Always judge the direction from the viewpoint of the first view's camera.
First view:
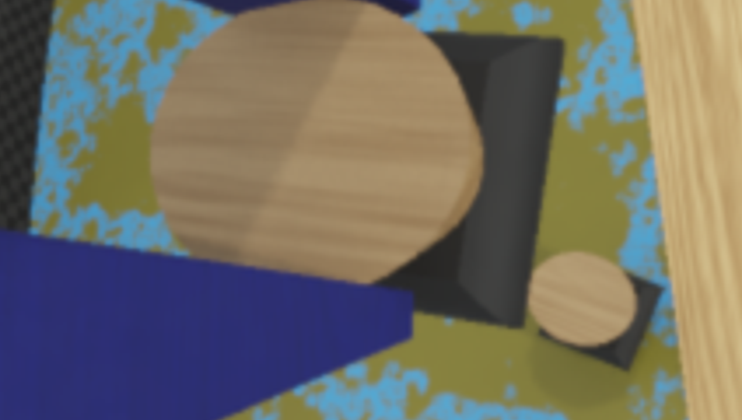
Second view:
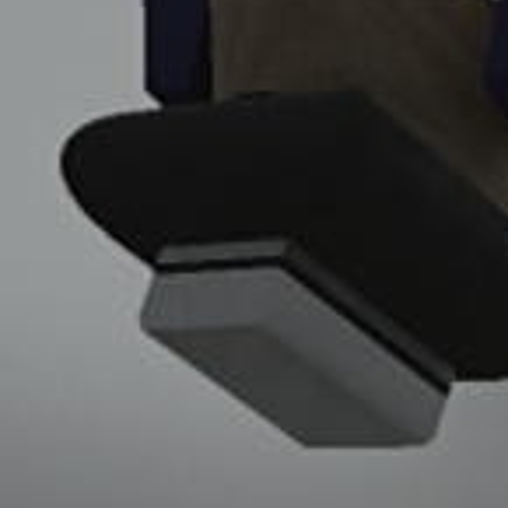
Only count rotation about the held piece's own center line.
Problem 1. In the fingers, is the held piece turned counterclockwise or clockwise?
Clockwise
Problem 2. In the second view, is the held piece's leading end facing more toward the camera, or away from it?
Toward
